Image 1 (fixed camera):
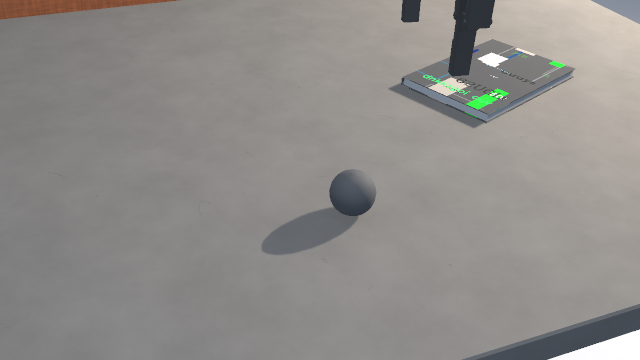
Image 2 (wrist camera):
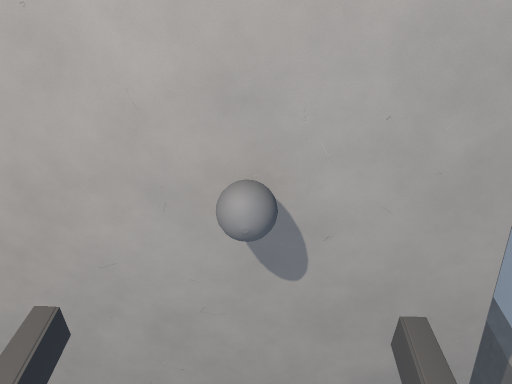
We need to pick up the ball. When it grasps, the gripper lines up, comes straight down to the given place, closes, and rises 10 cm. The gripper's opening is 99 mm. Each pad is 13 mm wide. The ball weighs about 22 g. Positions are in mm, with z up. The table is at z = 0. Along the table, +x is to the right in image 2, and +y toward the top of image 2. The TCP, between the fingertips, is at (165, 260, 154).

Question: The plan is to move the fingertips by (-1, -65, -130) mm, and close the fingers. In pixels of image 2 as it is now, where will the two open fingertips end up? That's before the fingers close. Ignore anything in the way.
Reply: (173, 221) and (322, 225)

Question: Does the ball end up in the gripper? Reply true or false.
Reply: true
